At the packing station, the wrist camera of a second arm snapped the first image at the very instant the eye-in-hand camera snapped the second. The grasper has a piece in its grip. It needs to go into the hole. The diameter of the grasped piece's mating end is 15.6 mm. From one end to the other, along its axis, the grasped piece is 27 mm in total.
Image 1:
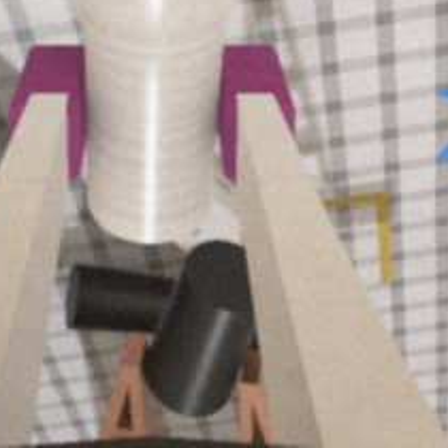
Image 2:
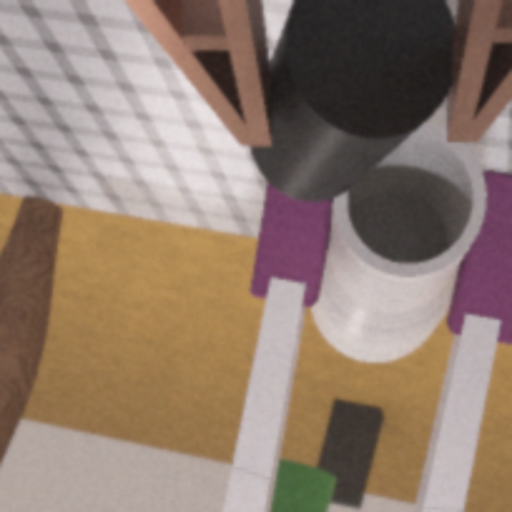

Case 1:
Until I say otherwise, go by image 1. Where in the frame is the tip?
[227, 274]
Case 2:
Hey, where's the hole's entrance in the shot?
[149, 195]
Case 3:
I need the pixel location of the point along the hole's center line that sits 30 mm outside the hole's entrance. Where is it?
[146, 327]
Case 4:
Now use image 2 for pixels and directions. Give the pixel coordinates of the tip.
[310, 136]
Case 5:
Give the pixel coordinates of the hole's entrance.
[410, 199]
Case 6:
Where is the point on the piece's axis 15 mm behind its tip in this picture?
[342, 91]
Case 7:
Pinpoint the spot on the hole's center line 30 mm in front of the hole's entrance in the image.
[436, 124]
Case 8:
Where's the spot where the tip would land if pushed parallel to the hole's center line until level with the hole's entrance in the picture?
[310, 178]
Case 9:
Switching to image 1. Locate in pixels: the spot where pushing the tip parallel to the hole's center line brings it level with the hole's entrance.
[233, 195]
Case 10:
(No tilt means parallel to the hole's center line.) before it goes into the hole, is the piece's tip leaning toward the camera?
yes
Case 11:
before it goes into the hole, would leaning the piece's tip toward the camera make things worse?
yes
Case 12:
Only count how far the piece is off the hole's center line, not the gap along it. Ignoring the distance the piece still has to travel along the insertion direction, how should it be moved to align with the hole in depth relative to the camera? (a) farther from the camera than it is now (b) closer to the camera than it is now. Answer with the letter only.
b
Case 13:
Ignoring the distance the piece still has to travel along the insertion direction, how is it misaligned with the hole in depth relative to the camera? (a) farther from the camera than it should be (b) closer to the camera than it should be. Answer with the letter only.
a
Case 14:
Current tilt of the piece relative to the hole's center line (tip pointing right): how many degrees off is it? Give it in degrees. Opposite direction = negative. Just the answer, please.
12
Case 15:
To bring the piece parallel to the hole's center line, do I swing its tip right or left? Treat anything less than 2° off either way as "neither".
Left
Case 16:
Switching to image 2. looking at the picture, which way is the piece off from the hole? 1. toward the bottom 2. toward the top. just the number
2
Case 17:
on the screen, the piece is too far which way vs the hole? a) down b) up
b
